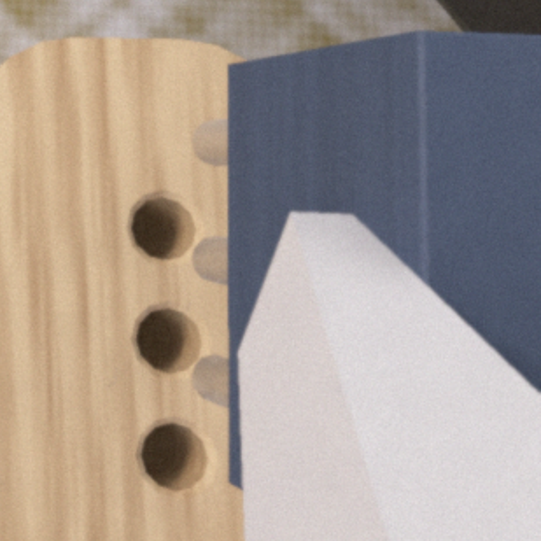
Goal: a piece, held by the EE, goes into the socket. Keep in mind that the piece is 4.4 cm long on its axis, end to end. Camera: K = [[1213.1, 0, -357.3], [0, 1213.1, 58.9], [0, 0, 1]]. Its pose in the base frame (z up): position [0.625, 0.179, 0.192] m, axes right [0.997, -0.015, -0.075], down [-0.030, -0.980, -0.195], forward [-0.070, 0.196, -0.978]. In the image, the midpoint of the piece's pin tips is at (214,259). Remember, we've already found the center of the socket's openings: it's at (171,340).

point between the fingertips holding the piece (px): (399,279)
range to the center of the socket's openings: 14.5 cm
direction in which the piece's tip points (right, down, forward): [0.00, 0.09, 1.00]
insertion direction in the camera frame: [0.07, 0.19, 0.98]
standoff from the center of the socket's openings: 7.0 mm
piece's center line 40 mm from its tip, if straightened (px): (433,240)
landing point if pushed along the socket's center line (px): (189,261)
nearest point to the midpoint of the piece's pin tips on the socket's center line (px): (195,343)
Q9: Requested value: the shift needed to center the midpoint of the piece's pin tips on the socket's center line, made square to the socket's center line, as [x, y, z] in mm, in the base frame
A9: [-2.8, -8.4, 0.0]
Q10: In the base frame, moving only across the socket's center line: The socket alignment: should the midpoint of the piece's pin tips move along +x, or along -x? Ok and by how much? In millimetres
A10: -x, 2.8 mm
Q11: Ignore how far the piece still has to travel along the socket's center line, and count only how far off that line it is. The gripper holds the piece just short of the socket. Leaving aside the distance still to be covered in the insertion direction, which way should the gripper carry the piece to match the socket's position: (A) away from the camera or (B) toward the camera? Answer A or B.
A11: B
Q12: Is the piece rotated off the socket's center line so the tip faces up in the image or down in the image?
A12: up
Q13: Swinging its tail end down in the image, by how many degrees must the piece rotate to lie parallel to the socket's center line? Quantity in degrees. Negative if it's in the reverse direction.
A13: -6
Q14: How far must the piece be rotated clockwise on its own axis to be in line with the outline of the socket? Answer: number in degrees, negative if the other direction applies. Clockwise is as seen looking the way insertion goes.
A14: -1
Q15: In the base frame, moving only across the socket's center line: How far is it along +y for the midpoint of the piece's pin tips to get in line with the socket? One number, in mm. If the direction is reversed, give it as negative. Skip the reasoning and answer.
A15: -8.4
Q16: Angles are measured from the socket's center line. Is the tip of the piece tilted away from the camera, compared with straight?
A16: No
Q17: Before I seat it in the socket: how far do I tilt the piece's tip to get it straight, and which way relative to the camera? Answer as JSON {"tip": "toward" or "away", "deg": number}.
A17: {"tip": "away", "deg": 4}
